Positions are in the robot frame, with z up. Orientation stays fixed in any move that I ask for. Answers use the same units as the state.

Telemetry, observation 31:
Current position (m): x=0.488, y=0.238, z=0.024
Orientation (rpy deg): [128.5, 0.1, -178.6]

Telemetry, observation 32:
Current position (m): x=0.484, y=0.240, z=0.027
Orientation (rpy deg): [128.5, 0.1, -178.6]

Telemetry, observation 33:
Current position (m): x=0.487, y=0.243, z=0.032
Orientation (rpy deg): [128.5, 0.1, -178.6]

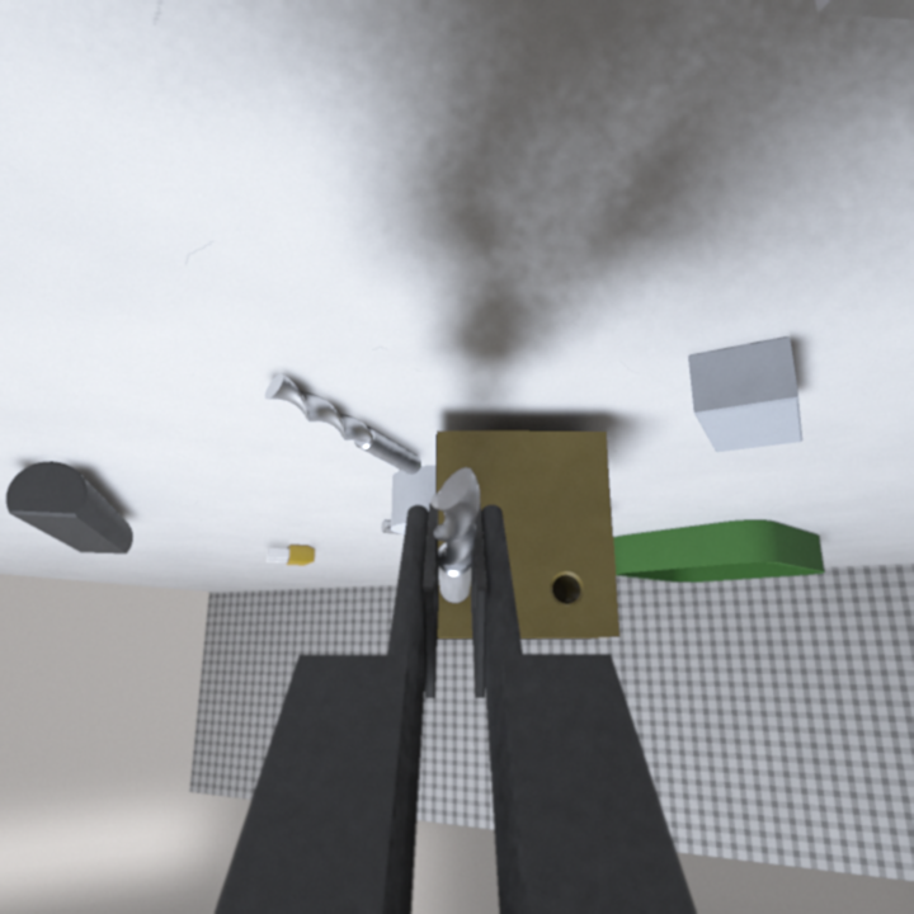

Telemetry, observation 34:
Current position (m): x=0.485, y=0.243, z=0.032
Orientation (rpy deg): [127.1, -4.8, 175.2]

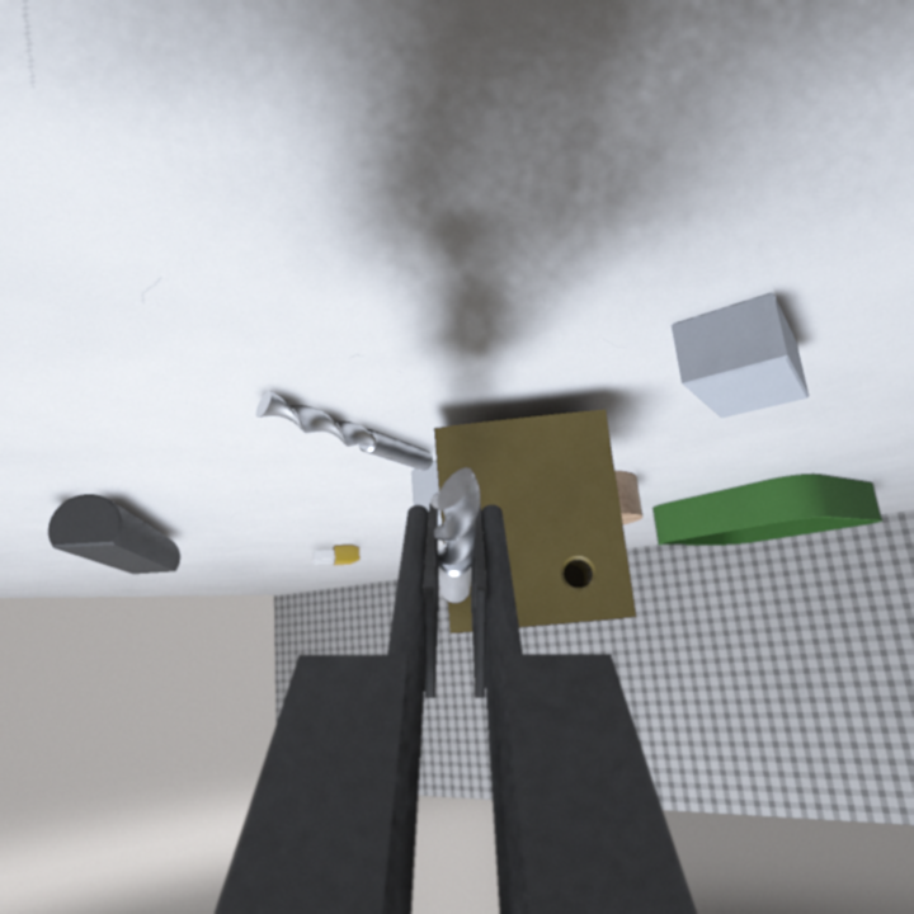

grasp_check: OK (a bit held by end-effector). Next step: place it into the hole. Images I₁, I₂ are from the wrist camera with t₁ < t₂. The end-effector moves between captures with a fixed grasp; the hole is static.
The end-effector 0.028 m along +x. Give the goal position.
x=0.513, y=0.243, z=0.032
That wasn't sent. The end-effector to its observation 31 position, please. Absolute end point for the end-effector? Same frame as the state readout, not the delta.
x=0.488, y=0.238, z=0.024
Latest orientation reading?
[127.1, -4.8, 175.2]
